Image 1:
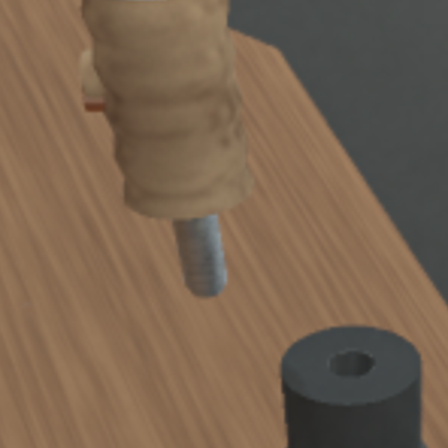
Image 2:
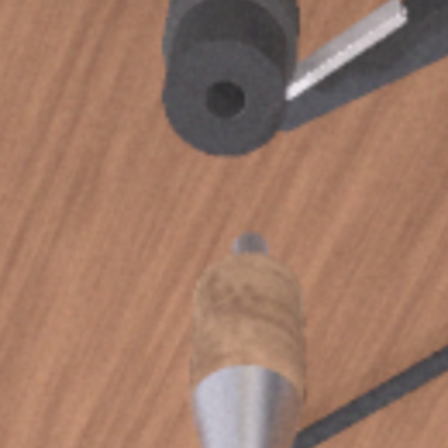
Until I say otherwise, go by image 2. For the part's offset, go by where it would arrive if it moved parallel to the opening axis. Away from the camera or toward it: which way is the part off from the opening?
away
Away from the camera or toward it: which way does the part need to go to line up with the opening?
toward
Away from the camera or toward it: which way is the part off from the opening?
away
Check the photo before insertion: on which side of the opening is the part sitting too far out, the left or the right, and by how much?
The right, 5.7 mm
